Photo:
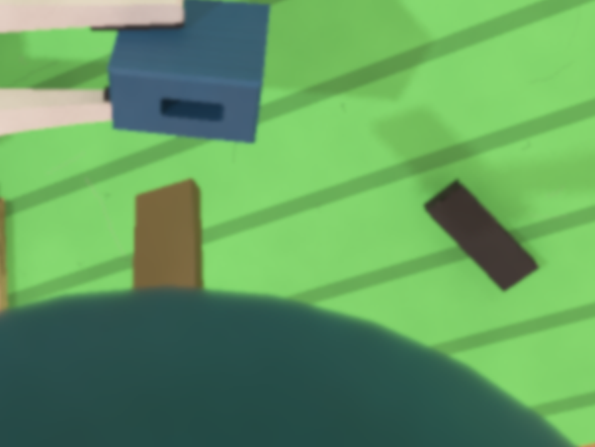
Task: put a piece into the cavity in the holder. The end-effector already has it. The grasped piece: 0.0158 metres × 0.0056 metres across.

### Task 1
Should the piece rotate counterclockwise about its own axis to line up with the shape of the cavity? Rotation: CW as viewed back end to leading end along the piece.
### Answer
No

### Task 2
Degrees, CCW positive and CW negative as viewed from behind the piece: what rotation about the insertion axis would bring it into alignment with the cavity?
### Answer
-26°

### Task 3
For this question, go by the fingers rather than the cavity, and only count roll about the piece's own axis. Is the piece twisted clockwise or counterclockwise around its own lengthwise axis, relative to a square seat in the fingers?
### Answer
Counterclockwise

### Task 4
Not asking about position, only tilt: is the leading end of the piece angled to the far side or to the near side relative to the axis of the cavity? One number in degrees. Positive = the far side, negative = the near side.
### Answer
2

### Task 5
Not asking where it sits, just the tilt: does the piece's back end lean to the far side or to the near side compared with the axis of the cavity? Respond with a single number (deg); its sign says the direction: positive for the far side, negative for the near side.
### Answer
-2

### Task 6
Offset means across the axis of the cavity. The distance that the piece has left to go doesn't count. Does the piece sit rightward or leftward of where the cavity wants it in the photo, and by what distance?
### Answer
Leftward, 2.4 mm

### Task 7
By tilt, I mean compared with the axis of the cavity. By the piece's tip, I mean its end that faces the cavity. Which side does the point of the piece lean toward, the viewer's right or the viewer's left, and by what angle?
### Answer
The viewer's left, 8°

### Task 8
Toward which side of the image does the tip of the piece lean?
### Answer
Left

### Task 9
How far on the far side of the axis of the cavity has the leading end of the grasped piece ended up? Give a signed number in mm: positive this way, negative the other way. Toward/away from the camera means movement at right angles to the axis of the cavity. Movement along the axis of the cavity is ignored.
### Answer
-0.7
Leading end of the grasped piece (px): (167, 191)
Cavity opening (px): (191, 110)
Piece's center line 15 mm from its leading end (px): (167, 242)
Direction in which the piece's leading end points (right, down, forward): [0.01, -0.77, 0.63]
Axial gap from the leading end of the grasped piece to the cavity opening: 28.9 mm
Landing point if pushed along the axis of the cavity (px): (182, 106)
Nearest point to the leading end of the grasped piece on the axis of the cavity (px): (177, 195)
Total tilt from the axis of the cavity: 8°
